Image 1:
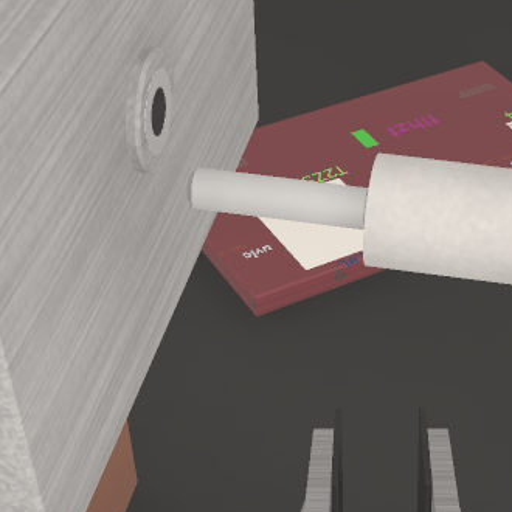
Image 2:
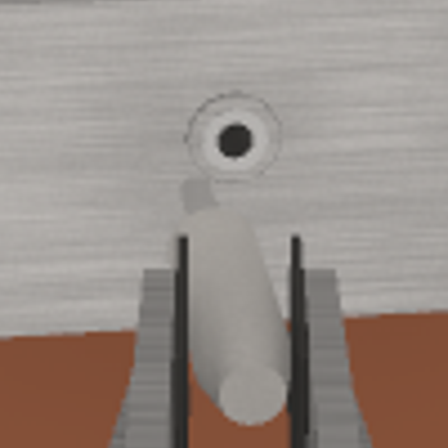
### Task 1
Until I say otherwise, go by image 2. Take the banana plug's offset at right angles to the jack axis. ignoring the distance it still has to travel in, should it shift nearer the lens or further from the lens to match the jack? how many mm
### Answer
nearer the lens, 2.7 mm
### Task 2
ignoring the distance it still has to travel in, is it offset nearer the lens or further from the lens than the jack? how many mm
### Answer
further from the lens, 2.7 mm
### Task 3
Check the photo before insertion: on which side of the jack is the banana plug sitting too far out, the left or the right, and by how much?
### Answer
The left, 6.6 mm
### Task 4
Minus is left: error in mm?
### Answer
-6.6 mm
